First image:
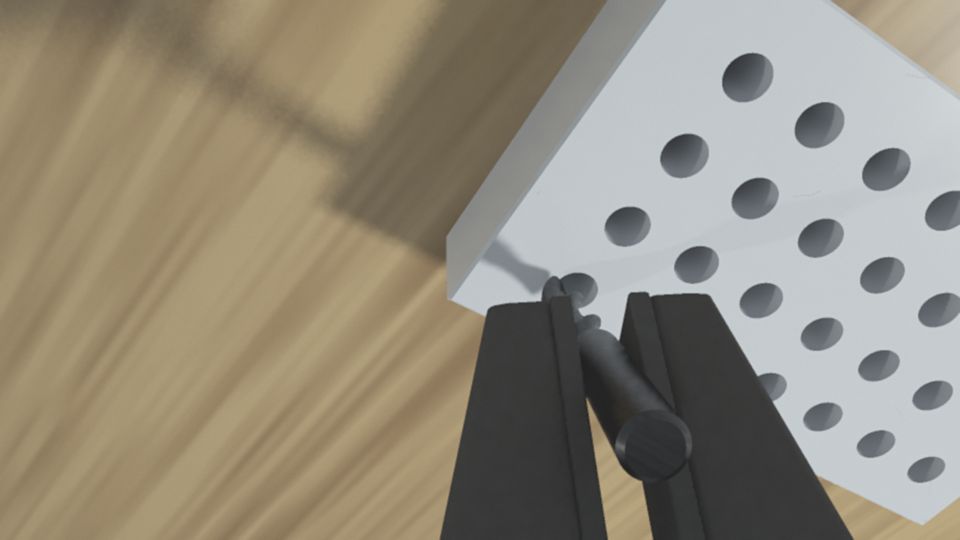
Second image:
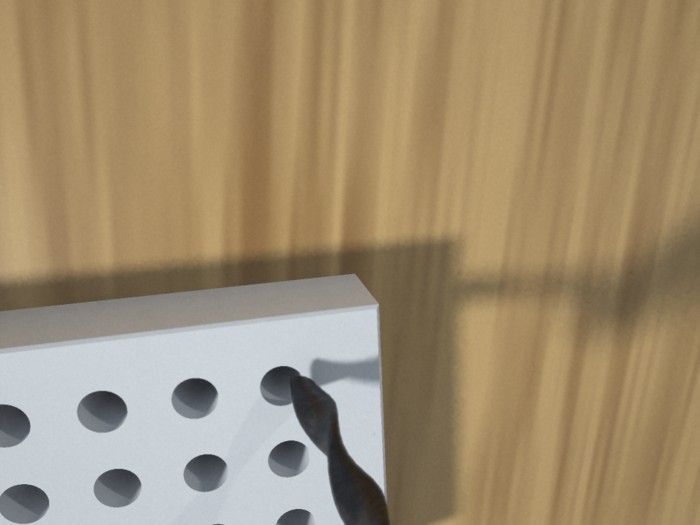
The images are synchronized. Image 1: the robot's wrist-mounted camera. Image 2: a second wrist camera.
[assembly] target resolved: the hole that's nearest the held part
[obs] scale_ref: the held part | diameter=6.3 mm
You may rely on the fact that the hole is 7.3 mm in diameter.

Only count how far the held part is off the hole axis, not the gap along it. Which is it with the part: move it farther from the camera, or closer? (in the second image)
Move it farther from the camera, 0.7 mm.
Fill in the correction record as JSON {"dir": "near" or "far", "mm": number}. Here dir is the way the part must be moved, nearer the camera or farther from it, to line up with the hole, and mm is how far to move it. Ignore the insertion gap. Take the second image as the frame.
{"dir": "far", "mm": 0.7}
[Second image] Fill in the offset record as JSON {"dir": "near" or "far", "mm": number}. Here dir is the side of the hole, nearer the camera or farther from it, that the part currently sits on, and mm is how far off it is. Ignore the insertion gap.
{"dir": "near", "mm": 0.7}
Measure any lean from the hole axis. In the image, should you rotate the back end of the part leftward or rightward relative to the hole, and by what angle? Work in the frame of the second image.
Leftward, 11°
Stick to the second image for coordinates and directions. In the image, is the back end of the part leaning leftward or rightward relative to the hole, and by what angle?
Rightward, 11°
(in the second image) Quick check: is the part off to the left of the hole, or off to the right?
It's off to the right.
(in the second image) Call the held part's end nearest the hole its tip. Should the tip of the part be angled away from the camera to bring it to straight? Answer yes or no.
yes
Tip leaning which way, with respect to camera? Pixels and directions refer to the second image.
Toward the camera.
